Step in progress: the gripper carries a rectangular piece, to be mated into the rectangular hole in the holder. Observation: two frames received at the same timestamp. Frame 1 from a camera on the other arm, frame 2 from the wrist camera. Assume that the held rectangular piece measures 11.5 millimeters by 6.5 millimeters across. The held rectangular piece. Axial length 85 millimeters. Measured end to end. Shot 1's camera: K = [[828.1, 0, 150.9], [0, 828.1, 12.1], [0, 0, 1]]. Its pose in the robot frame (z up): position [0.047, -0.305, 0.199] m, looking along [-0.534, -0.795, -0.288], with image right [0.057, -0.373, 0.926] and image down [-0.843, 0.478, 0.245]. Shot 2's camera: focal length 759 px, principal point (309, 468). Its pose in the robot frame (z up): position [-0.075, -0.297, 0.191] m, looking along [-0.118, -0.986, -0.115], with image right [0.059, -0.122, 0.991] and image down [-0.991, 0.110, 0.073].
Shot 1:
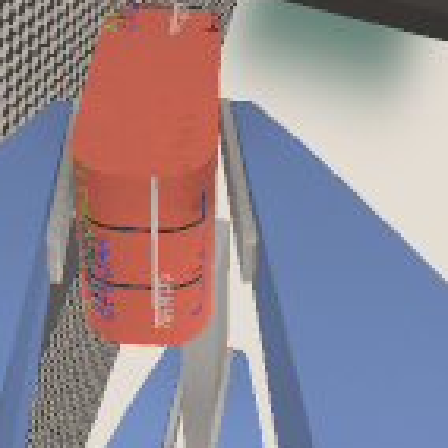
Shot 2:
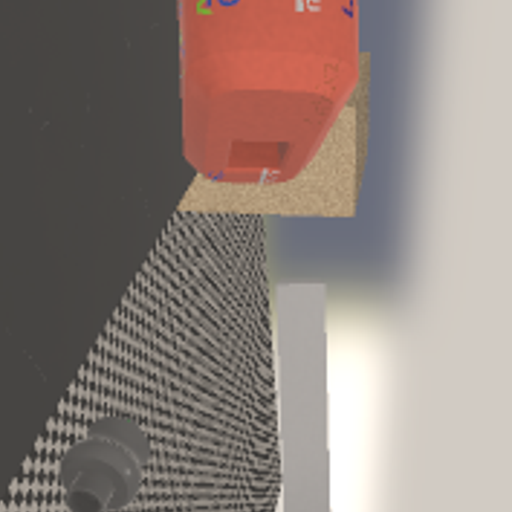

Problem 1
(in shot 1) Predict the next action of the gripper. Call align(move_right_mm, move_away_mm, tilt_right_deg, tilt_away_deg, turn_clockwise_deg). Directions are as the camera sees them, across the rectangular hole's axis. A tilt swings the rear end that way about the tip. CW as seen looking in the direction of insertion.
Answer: align(-7.4, -10.0, -1, -2, 11)
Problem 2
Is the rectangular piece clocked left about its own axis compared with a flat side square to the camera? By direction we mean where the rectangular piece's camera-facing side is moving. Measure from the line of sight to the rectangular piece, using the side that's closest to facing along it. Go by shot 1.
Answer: yes
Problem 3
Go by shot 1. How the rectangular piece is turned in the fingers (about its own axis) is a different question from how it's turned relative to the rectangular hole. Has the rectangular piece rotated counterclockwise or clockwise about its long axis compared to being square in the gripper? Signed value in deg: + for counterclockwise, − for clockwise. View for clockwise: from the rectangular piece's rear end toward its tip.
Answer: 1
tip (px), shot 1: (205, 238)
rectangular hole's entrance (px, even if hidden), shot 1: (160, 222)
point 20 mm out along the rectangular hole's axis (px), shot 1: (161, 310)
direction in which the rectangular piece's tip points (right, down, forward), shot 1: [-0.04, -0.84, -0.54]
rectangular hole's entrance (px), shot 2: (257, 158)
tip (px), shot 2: (301, 282)
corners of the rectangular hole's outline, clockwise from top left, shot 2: (233, 142), (291, 143), (278, 172), (227, 170)
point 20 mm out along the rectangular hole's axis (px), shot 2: (261, 323)
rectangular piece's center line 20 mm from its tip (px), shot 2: (305, 425)
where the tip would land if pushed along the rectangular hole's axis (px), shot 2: (299, 182)
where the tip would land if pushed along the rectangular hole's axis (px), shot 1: (207, 179)
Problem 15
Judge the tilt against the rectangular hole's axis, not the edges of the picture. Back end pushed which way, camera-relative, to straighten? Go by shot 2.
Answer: Toward the camera.
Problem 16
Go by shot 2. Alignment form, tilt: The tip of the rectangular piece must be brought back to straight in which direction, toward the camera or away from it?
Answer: The tip must be brought back 2° away from the camera.
